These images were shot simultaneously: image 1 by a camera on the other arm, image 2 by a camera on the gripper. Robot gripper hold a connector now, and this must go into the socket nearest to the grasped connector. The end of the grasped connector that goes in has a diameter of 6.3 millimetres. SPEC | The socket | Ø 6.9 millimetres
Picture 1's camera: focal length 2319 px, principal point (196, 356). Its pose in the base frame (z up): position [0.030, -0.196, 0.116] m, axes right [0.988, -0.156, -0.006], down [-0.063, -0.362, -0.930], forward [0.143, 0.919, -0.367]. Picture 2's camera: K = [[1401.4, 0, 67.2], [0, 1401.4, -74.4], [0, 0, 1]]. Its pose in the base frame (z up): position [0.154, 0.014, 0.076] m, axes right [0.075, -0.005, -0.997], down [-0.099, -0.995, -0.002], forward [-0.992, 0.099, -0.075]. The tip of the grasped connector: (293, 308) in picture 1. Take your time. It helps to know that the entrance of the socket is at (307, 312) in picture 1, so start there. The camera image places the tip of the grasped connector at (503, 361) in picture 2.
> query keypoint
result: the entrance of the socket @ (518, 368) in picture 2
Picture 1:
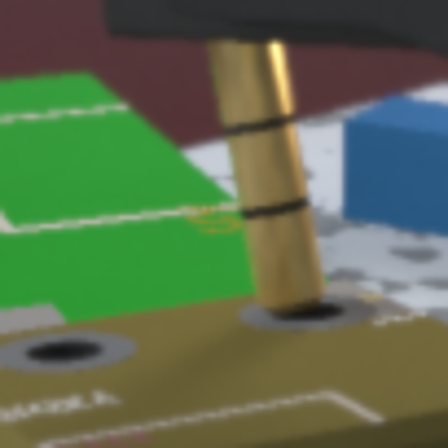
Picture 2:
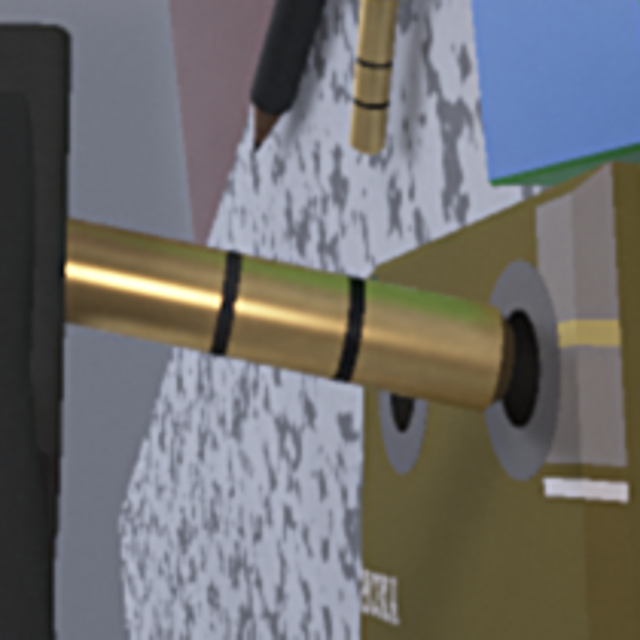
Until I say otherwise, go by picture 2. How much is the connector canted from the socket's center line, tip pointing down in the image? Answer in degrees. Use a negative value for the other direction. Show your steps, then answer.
Tip at (503, 361)
20 mm back along its center line: (176, 292)
If it were straight, that would be at (175, 329)
The difference has a component of 37.2 px up in the image
At about 17.01 px/mm, that's 37.2 / 17.01 = 2.2 mm
Its rear end leans asin(2.2 / 20) = 6° that way, so its tip points down in the image
Answer: 6

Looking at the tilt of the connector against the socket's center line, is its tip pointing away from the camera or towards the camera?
Towards

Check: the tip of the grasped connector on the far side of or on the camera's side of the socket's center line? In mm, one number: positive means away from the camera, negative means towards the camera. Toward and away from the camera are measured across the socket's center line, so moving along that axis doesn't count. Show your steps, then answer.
Picture 2: tip at (503, 361), socket at (518, 368)
Picture 1: tip at (293, 308), socket at (307, 312)
Let g be the gap along the axis, d the offset away from picture 2's camera, and s the offset downward in picture 2
s ≈ -0.3 mm
In picture 2 it looks 0.9 mm out along the axis: 0.93 g + 0.36 d = 0.9
In picture 1 it looks -1.2 mm across the axis (right is positive): -0.94 d + 0.35 s = -1.2
Solving: g = 0.5 mm, d = 1.2 mm
Answer: 1.2
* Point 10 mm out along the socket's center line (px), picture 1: (303, 203)
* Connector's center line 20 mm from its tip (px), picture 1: (253, 89)
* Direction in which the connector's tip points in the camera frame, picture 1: [0.19, 0.96, 0.20]
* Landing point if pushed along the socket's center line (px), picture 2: (511, 362)
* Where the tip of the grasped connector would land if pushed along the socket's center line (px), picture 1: (294, 313)

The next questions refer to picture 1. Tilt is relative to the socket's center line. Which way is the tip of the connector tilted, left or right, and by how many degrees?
Right, 8 degrees

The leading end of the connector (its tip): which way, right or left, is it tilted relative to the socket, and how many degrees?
Right, 8°
